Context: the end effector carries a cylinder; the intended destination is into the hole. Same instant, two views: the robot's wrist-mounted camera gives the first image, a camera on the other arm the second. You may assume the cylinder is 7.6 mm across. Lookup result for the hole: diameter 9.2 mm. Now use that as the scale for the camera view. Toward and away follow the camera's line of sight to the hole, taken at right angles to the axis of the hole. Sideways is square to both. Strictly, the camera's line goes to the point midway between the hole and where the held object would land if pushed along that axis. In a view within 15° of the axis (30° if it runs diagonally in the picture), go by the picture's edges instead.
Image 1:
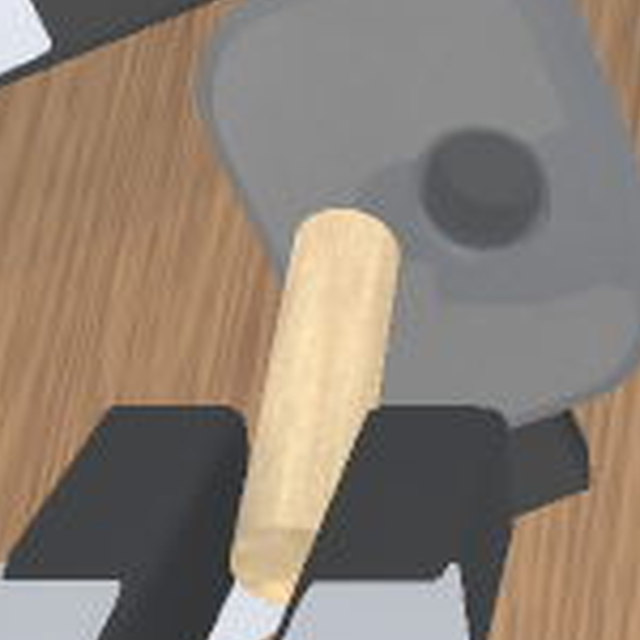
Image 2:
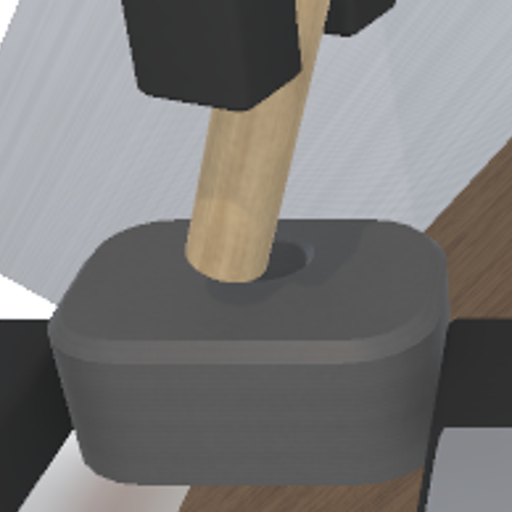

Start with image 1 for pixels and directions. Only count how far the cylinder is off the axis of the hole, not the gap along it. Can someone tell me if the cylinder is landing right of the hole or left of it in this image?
It's landing left of it.
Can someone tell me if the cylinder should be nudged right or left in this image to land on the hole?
It should be nudged right.
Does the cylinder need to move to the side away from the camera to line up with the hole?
No
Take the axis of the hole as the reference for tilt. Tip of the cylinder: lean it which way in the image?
Right
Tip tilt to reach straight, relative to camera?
17° away from the camera.
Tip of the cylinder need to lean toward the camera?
No
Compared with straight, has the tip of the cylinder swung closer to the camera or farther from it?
closer
